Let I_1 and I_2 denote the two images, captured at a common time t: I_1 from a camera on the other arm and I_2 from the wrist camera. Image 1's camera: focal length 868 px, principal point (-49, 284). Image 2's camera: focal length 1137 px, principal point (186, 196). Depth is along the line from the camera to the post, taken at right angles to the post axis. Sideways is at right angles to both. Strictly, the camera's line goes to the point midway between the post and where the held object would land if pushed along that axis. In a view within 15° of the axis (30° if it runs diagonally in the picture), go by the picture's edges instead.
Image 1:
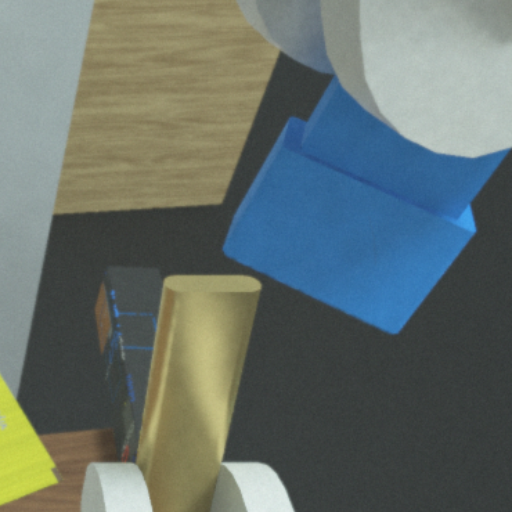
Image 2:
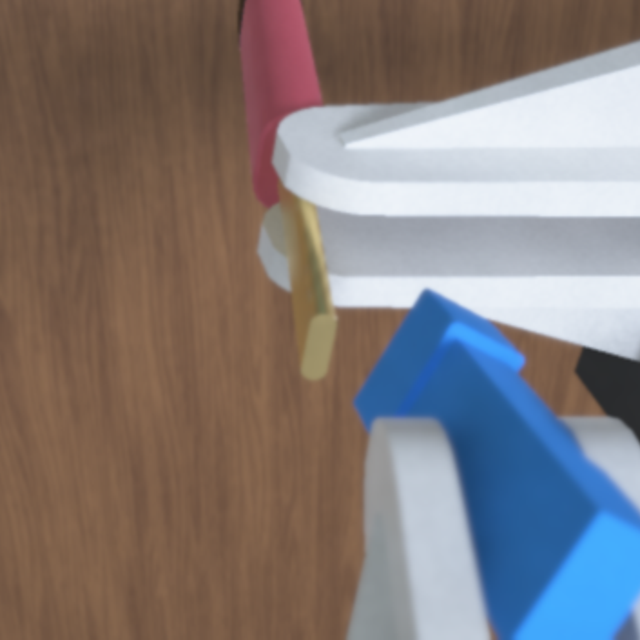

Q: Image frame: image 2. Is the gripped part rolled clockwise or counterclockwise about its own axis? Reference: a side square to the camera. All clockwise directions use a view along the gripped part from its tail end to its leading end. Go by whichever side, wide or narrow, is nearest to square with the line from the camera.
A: Counterclockwise

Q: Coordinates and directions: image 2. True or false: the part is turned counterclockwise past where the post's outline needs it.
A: False

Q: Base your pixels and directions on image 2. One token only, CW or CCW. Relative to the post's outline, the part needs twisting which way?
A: CCW

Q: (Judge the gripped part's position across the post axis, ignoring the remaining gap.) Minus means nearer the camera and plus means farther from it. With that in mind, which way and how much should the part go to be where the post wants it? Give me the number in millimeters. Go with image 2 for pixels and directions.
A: +1.2 mm

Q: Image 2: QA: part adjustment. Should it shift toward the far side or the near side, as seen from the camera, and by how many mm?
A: Far side, 1.2 mm

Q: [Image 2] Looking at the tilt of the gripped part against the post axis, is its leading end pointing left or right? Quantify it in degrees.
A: 9° left

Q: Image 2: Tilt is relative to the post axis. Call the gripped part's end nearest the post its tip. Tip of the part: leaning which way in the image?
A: Left

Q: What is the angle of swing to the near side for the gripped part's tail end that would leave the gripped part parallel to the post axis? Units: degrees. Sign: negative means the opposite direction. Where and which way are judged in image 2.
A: -15

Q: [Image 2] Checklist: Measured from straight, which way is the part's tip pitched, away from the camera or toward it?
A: The tip is pitched 15° away from the camera.

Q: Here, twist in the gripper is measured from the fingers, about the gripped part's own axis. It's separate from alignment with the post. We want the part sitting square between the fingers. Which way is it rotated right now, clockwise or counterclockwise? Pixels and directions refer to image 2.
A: Right now it's rotated clockwise, by 30°.
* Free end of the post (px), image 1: (212, 283)
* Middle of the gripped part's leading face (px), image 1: (309, 273)
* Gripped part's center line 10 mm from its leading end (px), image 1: (375, 172)
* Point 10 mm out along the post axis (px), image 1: (229, 191)
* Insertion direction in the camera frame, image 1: [0.00, 0.84, 0.54]
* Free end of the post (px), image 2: (318, 347)
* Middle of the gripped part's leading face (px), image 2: (420, 362)
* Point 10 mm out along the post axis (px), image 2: (327, 407)
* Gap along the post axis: 7.0 mm
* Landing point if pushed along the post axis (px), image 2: (409, 321)
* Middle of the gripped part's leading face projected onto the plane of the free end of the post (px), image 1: (292, 340)
